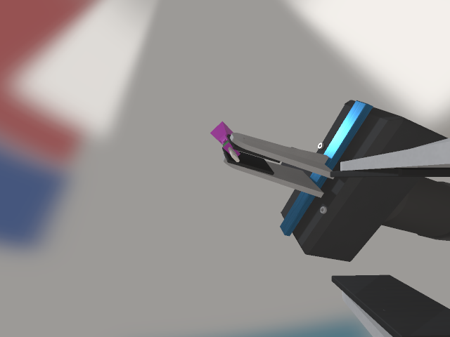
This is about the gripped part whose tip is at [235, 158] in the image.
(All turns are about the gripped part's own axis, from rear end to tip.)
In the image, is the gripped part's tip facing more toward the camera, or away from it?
Toward

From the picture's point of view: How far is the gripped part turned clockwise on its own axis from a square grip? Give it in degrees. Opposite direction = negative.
26

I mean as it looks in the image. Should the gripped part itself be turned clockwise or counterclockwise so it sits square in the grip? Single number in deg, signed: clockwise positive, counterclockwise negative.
-26
